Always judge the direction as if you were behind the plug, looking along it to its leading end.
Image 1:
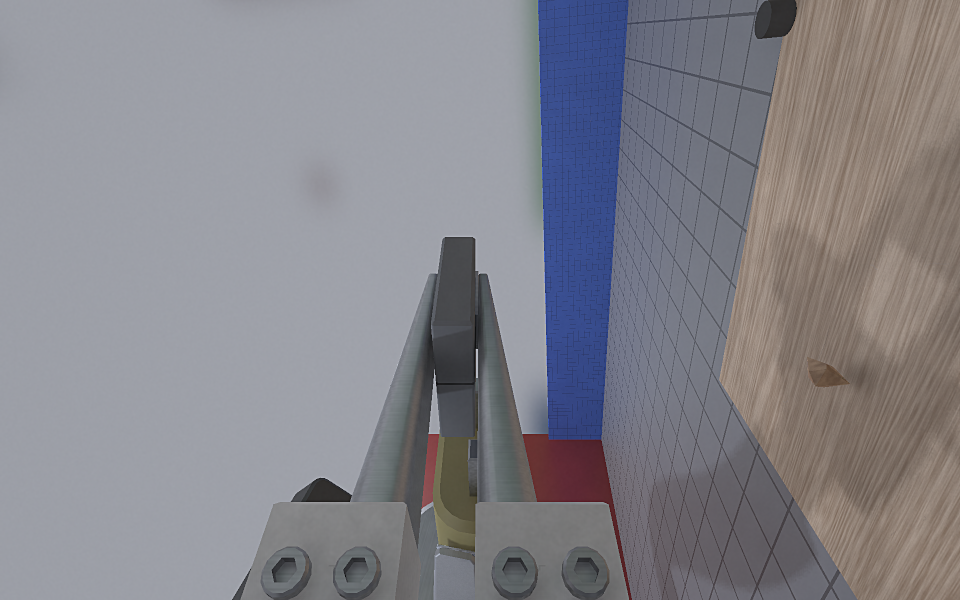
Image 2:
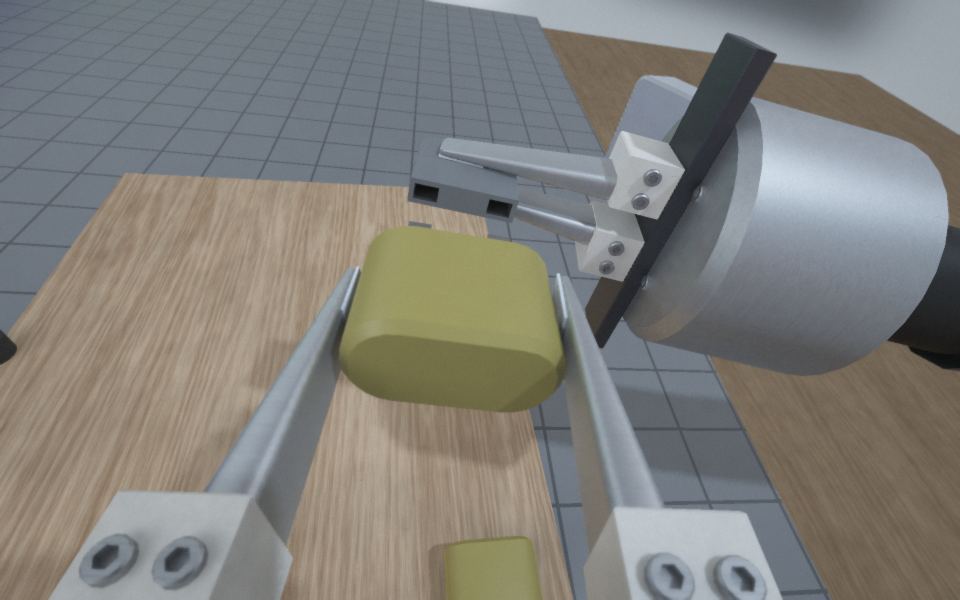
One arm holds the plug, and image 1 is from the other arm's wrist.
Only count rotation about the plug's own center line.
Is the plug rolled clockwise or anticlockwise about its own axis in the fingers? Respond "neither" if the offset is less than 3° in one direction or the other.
Clockwise
